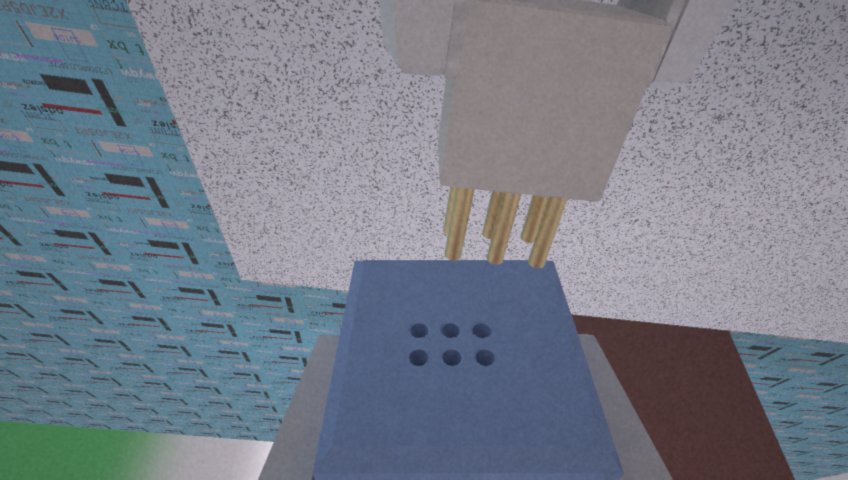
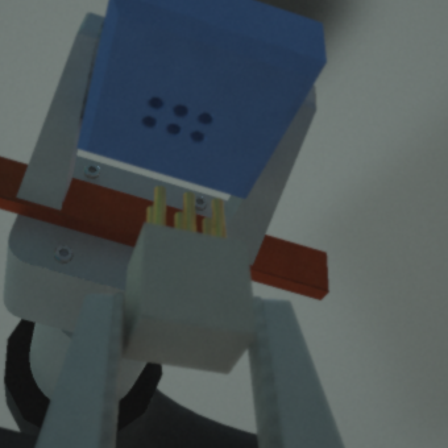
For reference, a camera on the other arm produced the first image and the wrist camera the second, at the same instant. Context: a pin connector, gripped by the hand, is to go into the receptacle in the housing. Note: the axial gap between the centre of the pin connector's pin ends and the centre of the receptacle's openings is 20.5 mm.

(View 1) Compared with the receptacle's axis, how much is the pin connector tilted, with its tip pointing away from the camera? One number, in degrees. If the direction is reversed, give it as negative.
-6
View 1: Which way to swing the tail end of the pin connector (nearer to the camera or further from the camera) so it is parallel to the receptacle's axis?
Nearer
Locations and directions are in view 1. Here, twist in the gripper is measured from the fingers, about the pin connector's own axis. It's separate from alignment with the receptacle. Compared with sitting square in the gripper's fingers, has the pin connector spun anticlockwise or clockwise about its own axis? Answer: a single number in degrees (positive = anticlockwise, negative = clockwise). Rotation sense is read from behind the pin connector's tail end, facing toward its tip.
-14
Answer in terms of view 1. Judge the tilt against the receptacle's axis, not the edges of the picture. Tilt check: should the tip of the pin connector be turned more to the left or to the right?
right
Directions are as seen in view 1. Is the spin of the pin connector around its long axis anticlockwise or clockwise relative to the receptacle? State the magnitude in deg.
0°
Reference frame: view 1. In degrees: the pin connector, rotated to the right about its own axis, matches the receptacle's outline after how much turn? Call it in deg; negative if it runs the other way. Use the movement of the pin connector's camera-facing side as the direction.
0
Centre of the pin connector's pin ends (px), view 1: x=492, y=246
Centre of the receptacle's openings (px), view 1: x=451, y=342
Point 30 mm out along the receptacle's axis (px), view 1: x=460, y=180
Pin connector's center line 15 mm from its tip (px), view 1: x=521, y=131
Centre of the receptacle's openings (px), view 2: x=177, y=121
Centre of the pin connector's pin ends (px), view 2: x=184, y=205
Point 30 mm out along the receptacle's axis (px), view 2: x=152, y=240
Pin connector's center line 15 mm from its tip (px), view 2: x=185, y=276
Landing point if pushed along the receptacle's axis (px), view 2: x=197, y=129
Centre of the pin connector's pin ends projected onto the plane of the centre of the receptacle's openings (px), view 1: x=479, y=344
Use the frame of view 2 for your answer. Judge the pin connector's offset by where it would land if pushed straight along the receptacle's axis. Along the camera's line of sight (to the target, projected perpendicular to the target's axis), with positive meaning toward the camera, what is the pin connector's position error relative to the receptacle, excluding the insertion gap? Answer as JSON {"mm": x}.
{"mm": -1.1}
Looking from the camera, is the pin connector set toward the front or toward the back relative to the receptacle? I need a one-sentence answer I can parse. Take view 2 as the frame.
It is set toward the back.
